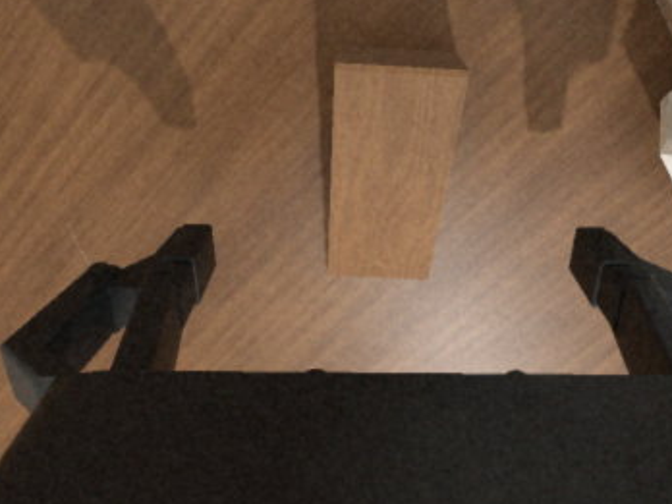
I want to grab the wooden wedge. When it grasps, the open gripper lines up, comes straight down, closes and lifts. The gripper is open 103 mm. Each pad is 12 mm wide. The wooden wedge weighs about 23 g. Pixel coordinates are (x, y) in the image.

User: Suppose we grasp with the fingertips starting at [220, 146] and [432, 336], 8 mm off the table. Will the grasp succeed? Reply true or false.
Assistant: false
